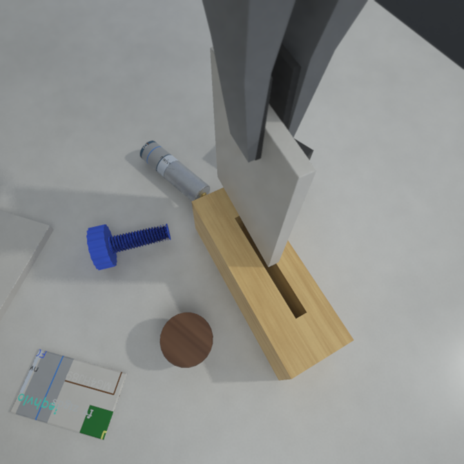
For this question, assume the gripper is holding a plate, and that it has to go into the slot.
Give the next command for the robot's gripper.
Turn the plate 2.3° anticlockwise, as seen from its tail end. Move the plate 16.3 mm to the right and 20.7 mm toward the viewer. Then slide it straight in.
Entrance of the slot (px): [268, 262]
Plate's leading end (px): [246, 217]
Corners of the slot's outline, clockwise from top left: [234, 218], [244, 213], [307, 312], [295, 318]
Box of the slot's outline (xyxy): [234, 213, 307, 318]
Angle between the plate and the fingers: 0.0°
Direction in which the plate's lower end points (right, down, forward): [0.00, 0.42, 0.91]
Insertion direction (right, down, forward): [-0.03, 0.43, 0.90]
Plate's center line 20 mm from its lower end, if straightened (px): [249, 197]
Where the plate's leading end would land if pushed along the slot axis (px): [246, 217]
